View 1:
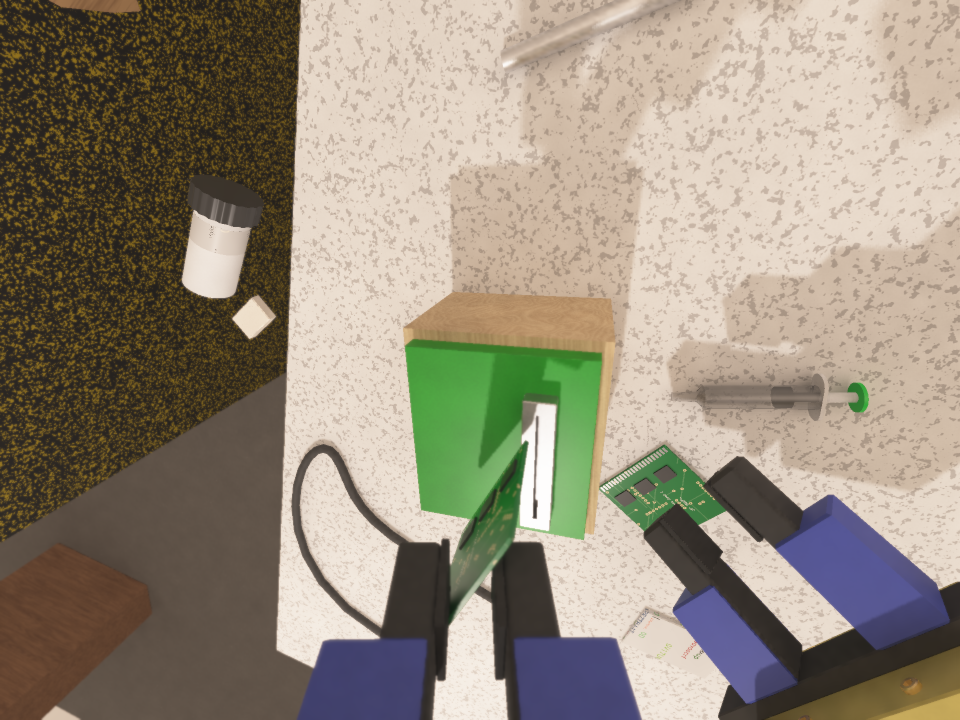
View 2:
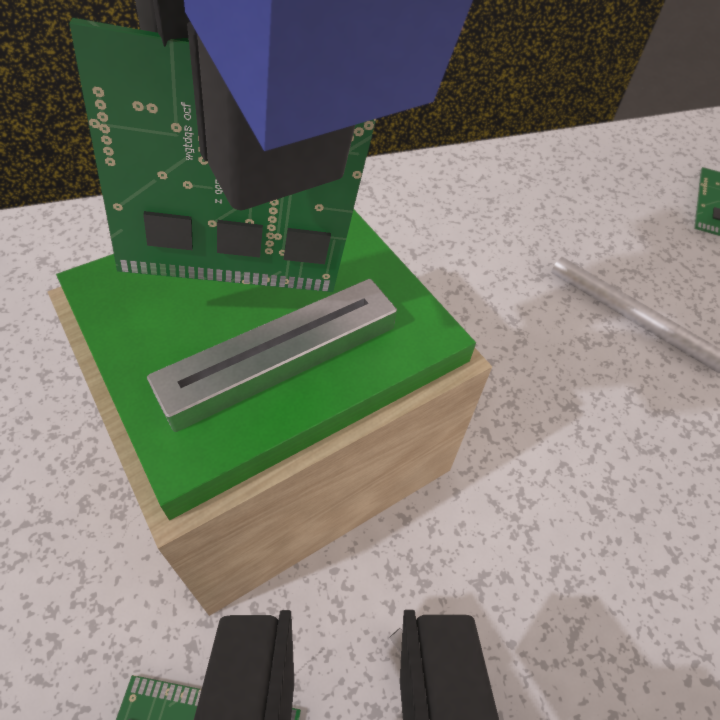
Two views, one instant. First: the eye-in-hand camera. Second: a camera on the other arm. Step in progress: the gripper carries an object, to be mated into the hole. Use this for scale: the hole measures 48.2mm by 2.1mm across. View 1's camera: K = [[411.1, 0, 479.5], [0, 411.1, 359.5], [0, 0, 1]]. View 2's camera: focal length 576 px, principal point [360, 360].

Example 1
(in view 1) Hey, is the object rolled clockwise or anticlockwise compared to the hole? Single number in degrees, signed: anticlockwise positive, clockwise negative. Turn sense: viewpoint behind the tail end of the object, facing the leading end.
-29

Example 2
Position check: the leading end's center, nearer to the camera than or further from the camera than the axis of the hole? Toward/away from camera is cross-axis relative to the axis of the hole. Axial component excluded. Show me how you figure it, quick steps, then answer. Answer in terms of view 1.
View 1: leading end at [494, 488], hole at [536, 470]
View 2: leading end at [229, 280], hole at [278, 340]
Let g be the gap along the axis, d the offset away from view 1's camera, and s the offset to the right in view 1
s ≈ -13.4 mm
In view 1 it looks 10.3 mm out along the axis: 0.62 g + 0.79 d + 0.05 s = 10.3
In view 2 it looks -9.5 mm across the axis (right is positive): -0.98 d + 0.18 s = -9.5
Solving: g = 8.5 mm, d = 7.2 mm
Answer: Further

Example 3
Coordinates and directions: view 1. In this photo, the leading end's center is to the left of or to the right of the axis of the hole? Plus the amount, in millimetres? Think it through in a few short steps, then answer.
Leading end at [494, 488], hole at [536, 470]
Gap along the axis ≈ 8.7 mm
Pushed straight in, it lands at [499, 473]
Its miss has a component of 34.9 px to the left
Scale that way ≈ 2.6 px/mm
Offset = 34.9 / 2.6 = 13.4 mm
Answer: Left, 13.4 mm

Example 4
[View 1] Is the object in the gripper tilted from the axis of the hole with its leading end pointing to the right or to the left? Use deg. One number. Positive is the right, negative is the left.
-3

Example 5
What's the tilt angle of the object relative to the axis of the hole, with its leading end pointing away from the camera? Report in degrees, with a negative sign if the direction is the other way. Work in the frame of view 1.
9

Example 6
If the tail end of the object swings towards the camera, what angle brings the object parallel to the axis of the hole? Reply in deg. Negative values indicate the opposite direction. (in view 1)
-9

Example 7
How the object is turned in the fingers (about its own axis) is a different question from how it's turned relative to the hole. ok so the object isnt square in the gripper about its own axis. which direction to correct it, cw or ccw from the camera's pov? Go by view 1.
ccw

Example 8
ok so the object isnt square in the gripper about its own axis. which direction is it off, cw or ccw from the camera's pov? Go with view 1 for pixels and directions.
cw

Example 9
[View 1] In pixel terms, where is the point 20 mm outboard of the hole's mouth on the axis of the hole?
[528, 506]

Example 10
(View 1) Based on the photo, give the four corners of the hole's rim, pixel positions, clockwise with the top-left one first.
[535, 415], [541, 416], [537, 519], [532, 518]

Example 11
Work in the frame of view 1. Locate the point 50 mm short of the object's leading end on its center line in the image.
[466, 593]

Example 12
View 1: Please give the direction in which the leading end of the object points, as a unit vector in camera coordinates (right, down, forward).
[0.18, -0.26, 0.95]

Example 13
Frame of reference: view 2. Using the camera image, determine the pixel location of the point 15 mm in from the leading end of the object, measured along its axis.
[230, 230]

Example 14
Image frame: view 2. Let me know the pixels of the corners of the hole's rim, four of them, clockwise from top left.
[177, 381], [364, 298], [368, 303], [180, 388]

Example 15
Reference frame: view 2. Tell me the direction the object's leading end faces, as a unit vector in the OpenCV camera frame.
[-0.20, 0.57, 0.79]

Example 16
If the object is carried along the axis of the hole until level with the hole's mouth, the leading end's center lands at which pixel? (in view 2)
[234, 305]
